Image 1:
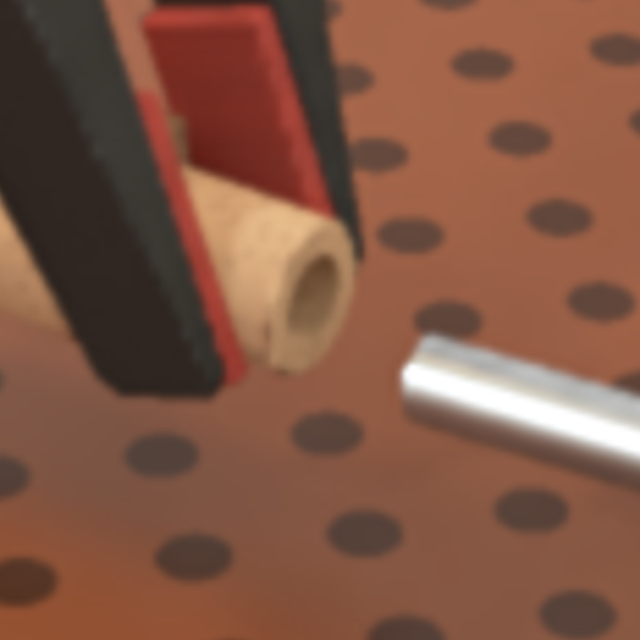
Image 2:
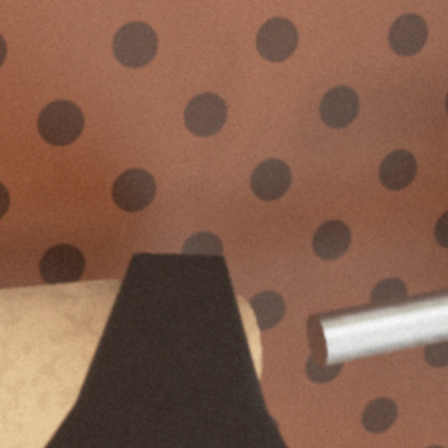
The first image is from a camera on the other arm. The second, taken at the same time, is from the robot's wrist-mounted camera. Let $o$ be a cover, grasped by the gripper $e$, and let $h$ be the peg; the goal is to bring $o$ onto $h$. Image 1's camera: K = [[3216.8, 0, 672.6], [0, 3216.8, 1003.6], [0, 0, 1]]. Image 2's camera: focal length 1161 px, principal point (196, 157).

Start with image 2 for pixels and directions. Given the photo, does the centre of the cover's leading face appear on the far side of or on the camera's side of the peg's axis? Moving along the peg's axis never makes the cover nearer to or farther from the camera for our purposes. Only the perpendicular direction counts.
Camera's side
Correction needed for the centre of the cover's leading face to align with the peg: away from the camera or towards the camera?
Away
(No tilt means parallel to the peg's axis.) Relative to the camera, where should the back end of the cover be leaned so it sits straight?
Away from the camera
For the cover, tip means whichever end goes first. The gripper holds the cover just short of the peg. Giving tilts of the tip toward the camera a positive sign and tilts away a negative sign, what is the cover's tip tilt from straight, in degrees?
-2.7°
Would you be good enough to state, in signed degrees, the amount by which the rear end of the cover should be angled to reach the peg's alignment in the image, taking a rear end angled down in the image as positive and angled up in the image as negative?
+4.5°
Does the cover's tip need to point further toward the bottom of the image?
No
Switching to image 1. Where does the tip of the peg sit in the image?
(422, 378)
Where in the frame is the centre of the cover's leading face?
(313, 299)
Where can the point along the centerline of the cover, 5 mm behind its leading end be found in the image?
(258, 279)
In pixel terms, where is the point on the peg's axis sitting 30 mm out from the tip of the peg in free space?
(75, 273)
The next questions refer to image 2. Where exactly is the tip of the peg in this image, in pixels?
(317, 340)
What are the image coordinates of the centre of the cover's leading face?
(244, 344)
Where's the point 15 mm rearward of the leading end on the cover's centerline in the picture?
(125, 358)
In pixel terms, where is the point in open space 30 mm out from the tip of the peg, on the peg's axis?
(87, 386)
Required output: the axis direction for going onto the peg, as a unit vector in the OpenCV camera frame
[0.95, -0.14, 0.28]
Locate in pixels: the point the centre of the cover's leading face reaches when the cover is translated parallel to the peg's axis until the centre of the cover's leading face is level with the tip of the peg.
(323, 329)
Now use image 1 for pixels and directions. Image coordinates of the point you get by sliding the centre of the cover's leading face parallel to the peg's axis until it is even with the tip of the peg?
(438, 337)
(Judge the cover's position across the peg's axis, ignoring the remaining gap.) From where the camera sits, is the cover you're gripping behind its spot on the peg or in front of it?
Behind
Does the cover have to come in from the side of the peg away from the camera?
Yes
